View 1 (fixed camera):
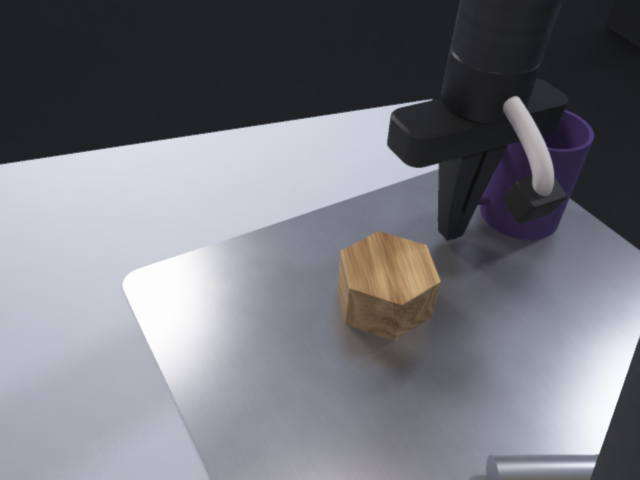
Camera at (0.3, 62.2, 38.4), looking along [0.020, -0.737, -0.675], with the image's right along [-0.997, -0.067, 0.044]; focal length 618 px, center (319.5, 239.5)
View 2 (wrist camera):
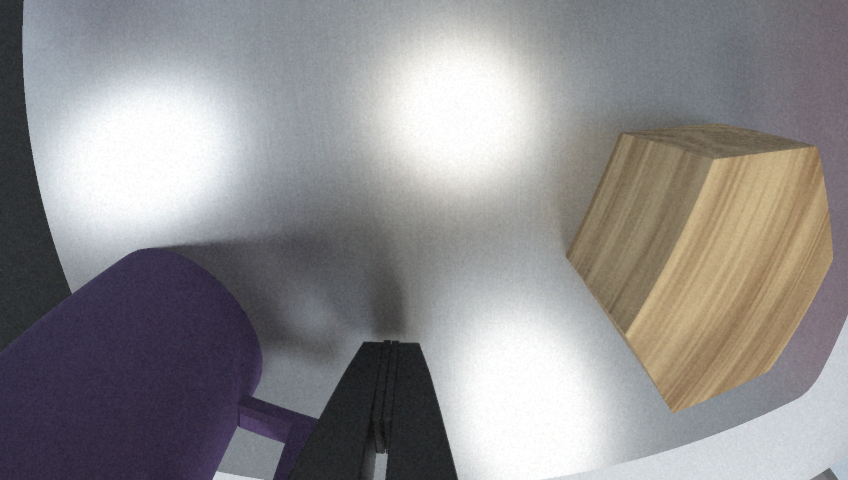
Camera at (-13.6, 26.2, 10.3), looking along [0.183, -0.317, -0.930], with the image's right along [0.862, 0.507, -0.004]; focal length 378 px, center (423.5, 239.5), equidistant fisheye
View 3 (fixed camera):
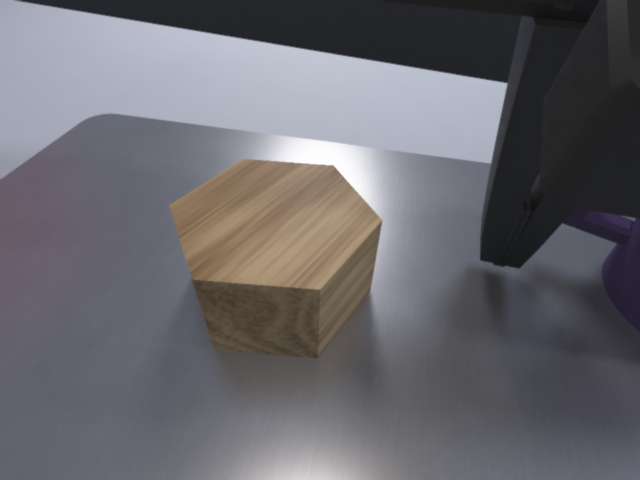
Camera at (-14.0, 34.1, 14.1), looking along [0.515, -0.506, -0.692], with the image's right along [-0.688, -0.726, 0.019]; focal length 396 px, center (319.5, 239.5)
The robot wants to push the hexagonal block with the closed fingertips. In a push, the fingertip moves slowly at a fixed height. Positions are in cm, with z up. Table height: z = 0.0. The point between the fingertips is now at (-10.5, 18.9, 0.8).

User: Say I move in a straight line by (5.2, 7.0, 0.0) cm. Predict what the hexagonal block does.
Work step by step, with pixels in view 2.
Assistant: The push goes from (392, 358) to (649, 259).
In view 2, it goes mostly right.
The center of mass is at (710, 258). Projected to the push's height, it's at (686, 241).
The push's line passes through the center of mass.
Pushing right, through the center of mass, slides it with almost no turn.
Answer: It slides along with almost no turn.
